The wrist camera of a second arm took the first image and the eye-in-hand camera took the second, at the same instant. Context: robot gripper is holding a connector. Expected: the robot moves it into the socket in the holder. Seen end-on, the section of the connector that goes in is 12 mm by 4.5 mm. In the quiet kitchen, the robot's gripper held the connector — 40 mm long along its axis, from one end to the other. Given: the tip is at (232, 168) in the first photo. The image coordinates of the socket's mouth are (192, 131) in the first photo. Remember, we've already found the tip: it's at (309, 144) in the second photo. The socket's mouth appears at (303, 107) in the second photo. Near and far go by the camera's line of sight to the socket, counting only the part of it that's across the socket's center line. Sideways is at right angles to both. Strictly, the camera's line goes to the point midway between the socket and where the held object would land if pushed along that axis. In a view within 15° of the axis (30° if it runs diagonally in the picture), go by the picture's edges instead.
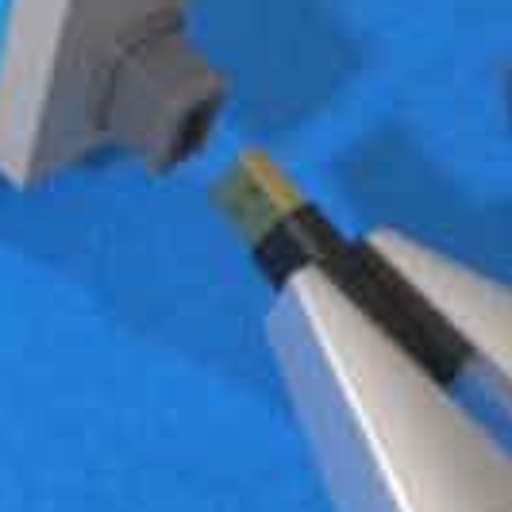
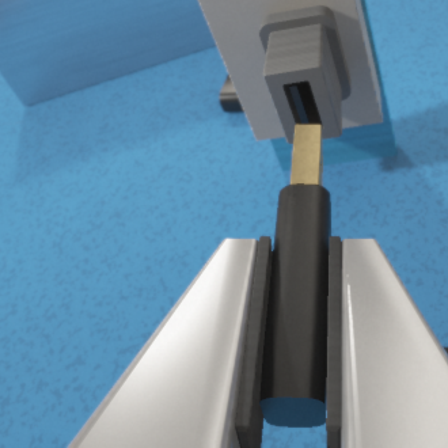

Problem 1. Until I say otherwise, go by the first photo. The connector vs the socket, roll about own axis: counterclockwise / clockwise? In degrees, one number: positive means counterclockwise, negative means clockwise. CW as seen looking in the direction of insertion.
-12
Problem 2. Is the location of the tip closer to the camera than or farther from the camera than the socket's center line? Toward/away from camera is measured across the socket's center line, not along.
Farther
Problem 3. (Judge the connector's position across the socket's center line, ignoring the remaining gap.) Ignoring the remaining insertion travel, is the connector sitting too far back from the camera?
Yes.
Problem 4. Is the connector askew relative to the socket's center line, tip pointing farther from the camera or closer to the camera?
Closer
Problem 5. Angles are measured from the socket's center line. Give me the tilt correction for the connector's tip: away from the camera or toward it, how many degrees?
Away from the camera, 5°
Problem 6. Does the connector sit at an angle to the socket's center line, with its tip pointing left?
No
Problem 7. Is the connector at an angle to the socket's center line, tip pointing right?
Yes
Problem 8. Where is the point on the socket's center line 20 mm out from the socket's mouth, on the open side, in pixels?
(279, 218)
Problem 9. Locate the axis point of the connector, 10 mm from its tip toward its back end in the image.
(272, 217)
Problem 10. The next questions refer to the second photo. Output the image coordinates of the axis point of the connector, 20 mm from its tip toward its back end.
(303, 254)
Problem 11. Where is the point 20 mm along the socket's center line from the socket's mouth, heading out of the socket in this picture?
(297, 194)
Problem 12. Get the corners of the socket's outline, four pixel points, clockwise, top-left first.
(281, 84), (308, 80), (324, 129), (298, 133)
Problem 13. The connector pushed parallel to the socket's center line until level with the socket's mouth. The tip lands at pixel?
(311, 111)
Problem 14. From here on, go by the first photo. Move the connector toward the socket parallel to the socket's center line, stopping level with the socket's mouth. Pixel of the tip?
(196, 132)
